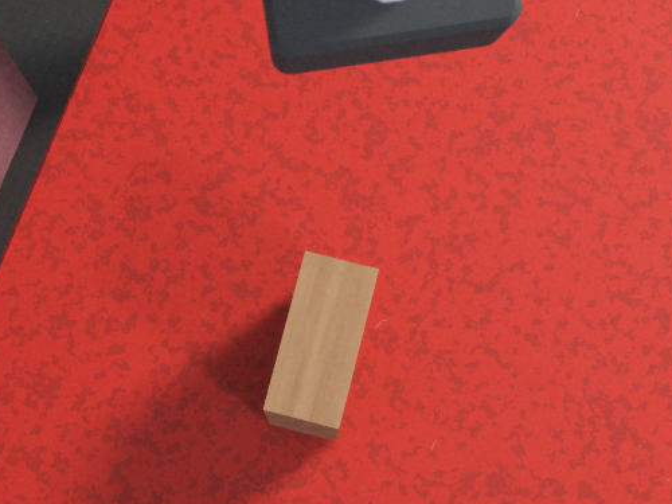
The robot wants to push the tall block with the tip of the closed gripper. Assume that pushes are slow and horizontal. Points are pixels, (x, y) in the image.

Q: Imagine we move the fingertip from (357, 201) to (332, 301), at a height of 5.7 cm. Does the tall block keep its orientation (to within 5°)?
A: Yes

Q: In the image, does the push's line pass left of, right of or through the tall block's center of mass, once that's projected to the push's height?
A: Through it

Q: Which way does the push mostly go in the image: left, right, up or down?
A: down
